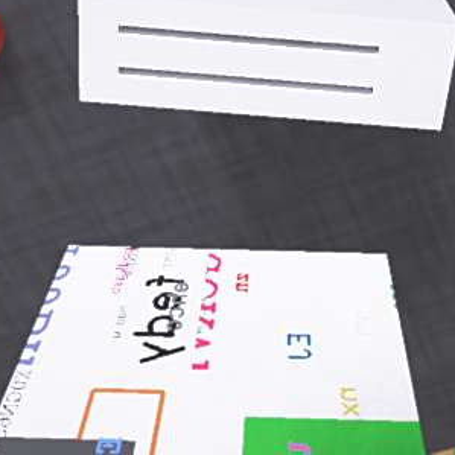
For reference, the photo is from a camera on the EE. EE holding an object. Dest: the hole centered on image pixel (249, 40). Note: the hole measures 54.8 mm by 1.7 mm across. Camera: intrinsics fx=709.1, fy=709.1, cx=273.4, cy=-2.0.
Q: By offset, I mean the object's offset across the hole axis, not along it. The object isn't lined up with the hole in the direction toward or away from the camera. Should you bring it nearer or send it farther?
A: Nearer

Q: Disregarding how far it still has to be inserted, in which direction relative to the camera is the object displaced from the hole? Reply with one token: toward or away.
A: away

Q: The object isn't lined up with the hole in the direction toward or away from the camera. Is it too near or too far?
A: Too far

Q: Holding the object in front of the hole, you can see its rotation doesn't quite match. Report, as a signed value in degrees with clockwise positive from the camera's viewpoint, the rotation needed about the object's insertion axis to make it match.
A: +4 degrees

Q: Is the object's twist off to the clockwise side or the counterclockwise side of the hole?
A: counterclockwise
